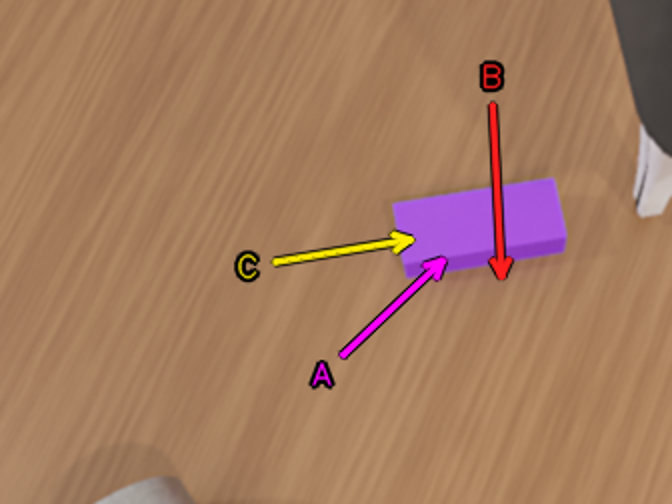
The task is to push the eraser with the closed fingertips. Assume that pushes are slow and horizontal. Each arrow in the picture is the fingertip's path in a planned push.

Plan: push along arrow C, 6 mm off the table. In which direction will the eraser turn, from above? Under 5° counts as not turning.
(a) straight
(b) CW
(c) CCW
a
